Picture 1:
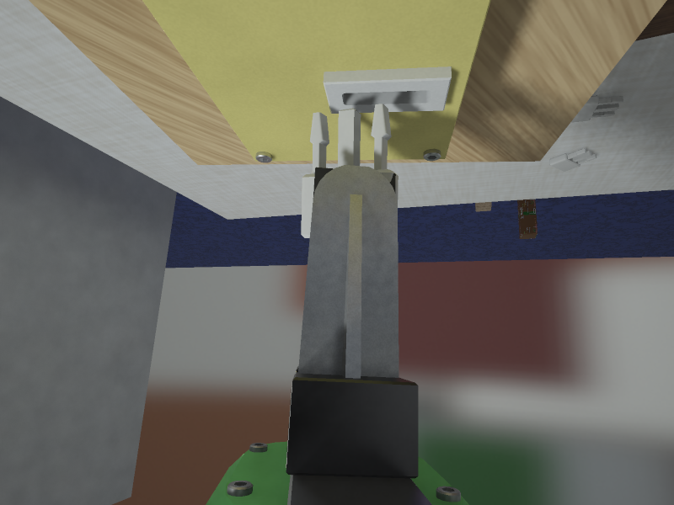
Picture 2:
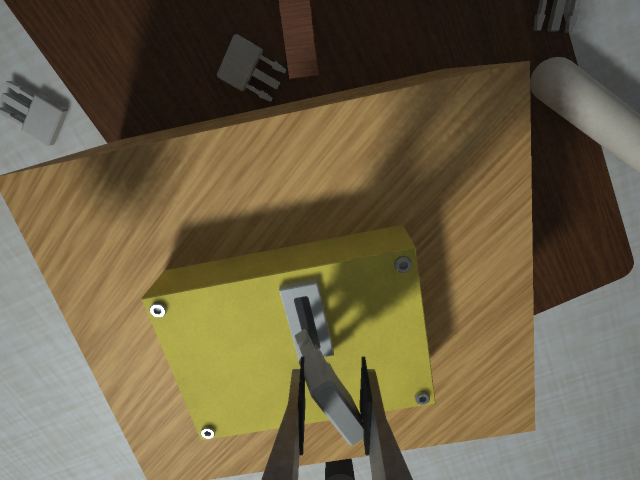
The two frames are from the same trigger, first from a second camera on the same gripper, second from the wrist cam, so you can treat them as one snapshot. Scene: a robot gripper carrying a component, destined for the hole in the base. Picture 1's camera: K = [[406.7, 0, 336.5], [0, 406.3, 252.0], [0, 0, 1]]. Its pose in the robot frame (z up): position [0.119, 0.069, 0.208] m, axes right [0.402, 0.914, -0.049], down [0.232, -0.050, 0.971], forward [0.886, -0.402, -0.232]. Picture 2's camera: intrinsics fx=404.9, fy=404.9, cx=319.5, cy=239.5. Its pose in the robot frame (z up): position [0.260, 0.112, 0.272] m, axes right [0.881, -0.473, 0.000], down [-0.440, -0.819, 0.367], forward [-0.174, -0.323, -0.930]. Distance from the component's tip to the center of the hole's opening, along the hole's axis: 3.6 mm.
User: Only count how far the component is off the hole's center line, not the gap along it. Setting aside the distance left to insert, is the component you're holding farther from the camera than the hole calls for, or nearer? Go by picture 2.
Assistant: Farther
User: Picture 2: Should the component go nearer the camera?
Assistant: Yes
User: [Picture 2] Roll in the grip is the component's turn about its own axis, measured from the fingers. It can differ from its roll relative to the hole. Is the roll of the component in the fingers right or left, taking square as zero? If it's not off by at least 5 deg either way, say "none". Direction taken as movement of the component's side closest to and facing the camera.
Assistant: left
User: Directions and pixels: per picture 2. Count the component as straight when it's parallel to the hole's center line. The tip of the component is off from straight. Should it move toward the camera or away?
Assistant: toward
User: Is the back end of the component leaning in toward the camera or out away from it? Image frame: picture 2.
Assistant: toward
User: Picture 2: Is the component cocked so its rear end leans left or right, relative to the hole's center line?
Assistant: right
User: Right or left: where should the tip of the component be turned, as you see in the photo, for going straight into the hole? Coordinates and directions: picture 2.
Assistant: right
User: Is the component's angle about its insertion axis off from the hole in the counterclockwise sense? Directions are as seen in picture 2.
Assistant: Yes.
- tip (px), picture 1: [349, 111]
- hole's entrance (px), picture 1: [386, 98]
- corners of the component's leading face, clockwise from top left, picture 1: [312, 113], [382, 103], [388, 108], [320, 117]
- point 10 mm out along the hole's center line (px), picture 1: [385, 130]
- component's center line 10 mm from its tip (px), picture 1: [349, 147]
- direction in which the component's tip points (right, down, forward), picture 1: [0.02, -1.00, -0.03]
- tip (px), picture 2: [313, 351]
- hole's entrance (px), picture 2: [307, 324]
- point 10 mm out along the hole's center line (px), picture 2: [306, 339]
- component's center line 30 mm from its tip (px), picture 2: [336, 403]
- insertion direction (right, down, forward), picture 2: [0.00, -0.37, 0.93]
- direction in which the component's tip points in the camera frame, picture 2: [-0.26, -0.31, 0.92]
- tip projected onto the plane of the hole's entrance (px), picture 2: [313, 345]
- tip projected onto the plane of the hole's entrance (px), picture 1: [350, 99]
